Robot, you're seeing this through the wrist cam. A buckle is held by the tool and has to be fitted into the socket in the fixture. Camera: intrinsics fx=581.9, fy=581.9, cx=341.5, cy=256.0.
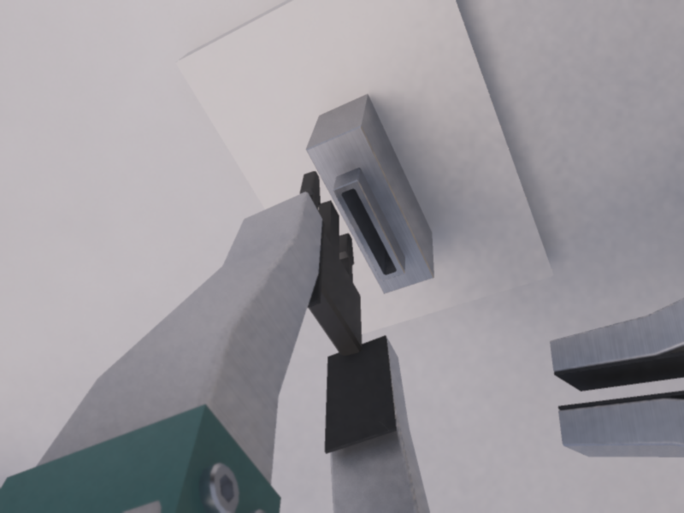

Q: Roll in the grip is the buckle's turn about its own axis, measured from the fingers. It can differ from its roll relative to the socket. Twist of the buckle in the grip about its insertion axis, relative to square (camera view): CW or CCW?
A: CW
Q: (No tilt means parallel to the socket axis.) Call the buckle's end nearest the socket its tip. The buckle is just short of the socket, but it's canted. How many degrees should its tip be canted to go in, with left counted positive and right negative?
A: -7.6°
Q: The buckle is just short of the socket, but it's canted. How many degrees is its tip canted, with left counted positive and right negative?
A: +7.6°
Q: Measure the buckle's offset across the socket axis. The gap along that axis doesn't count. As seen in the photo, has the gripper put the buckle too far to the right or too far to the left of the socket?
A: It has put it too far to the left.
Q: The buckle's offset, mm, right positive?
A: -16 mm
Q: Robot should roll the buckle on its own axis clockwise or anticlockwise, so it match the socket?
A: anticlockwise
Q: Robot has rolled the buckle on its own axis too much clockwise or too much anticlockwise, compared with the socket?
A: clockwise
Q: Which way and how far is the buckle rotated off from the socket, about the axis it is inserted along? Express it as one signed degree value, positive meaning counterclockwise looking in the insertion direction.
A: -4.8°
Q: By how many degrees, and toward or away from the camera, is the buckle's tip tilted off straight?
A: 11.0 degrees, toward the camera.
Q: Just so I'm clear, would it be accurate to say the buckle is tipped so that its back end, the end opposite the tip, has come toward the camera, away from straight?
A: No
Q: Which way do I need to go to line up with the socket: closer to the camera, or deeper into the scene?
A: Deeper into the scene.
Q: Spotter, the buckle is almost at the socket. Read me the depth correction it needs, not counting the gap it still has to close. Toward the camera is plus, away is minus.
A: -11 mm
